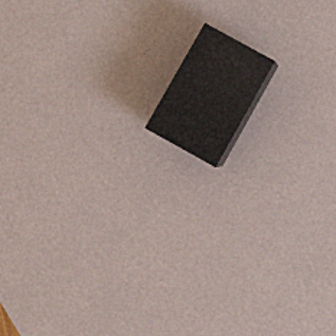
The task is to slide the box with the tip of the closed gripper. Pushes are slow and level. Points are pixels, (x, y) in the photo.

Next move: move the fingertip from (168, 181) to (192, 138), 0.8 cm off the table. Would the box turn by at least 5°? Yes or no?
No
